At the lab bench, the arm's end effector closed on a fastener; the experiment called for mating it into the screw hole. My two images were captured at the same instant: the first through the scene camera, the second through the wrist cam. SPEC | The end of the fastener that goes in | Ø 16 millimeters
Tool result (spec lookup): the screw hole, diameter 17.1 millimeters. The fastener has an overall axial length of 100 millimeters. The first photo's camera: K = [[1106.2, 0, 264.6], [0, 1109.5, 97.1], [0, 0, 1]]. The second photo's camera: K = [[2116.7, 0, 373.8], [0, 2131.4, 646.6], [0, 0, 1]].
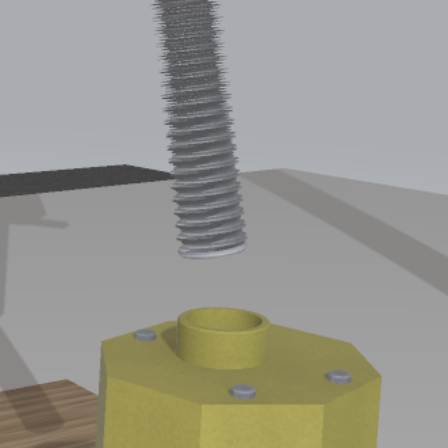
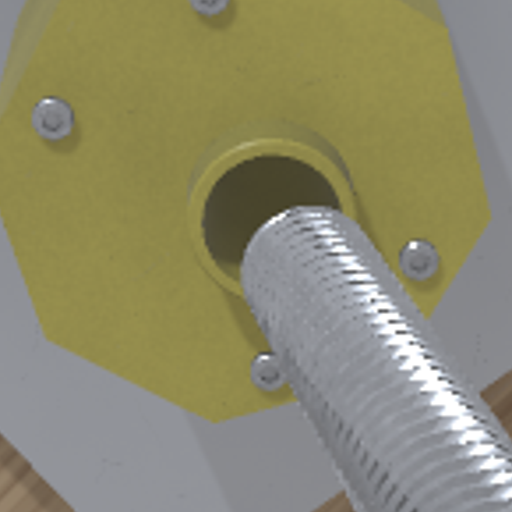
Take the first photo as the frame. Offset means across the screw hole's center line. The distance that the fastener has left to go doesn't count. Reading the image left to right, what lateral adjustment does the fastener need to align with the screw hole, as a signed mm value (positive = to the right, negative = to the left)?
+3.3 mm
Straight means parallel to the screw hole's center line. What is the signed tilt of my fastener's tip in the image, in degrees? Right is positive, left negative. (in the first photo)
10°
